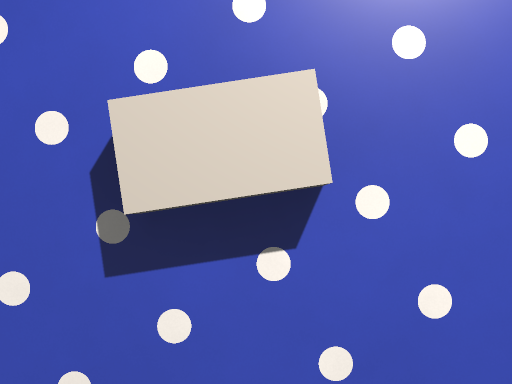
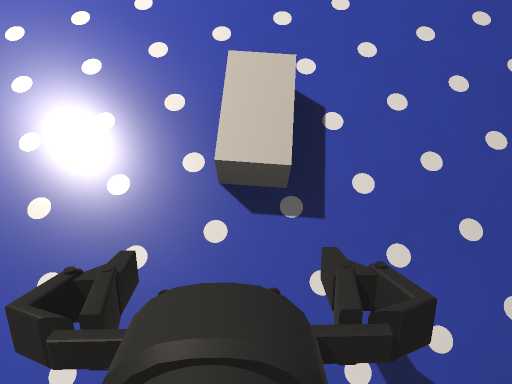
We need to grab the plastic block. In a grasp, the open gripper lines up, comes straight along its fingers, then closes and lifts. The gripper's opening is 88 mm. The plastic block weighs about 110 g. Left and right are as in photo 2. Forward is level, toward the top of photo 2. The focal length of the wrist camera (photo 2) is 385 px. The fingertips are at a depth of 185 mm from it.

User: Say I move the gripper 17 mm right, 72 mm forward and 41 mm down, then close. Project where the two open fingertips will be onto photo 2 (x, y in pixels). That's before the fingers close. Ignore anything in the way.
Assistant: (193, 168) and (329, 166)

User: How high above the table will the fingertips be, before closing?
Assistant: 9 mm

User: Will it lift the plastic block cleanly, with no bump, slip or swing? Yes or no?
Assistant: Yes

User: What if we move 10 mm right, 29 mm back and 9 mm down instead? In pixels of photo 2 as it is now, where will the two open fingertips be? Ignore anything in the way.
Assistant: (158, 331) and (343, 328)

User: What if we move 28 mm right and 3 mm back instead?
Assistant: (196, 272) and (380, 269)
